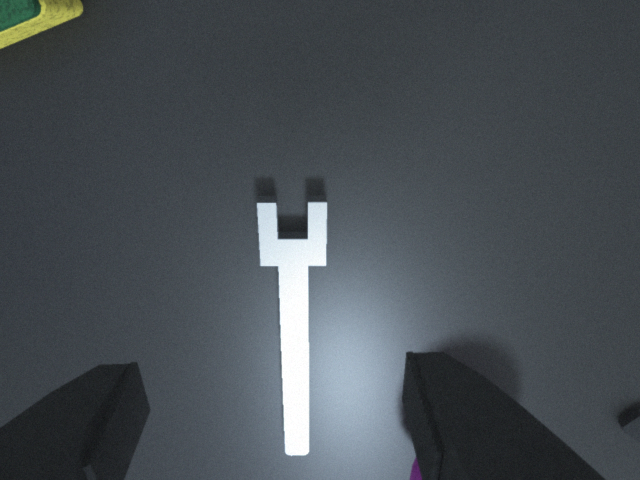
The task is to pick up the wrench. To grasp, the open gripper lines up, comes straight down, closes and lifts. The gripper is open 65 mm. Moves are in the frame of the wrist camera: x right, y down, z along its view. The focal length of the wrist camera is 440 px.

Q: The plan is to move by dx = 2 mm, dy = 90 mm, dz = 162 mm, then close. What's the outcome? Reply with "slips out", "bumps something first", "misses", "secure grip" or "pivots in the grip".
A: secure grip

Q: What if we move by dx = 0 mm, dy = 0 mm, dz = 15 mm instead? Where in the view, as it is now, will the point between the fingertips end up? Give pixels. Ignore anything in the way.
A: (279, 364)

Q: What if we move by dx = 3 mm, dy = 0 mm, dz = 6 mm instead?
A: (287, 373)
